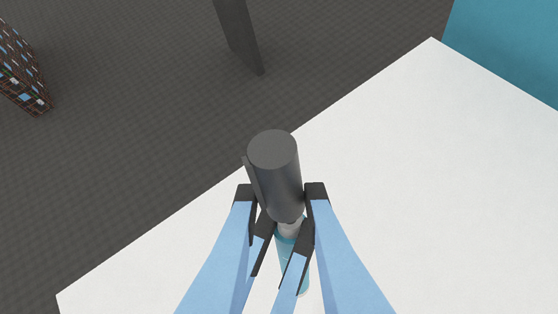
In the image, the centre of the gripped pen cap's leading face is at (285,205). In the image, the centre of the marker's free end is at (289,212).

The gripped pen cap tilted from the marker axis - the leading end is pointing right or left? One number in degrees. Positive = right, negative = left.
+3

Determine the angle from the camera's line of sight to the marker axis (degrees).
27°

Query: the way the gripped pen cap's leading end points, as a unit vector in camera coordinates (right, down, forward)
[0.12, 0.61, 0.78]

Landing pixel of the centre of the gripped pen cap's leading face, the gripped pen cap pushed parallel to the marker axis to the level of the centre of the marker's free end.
(287,216)

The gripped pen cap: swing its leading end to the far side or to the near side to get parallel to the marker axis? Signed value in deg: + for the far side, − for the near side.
0

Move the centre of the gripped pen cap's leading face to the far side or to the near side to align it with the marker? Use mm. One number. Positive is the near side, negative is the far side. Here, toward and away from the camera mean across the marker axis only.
-2.1

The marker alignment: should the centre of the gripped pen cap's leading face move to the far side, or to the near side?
Far side

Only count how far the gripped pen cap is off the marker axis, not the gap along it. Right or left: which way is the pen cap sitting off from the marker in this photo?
left

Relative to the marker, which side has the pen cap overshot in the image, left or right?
Left

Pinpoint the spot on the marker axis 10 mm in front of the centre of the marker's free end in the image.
(288,202)

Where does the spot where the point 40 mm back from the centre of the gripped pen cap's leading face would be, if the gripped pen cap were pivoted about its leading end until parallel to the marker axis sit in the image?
(279,153)

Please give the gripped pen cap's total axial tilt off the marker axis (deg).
3°
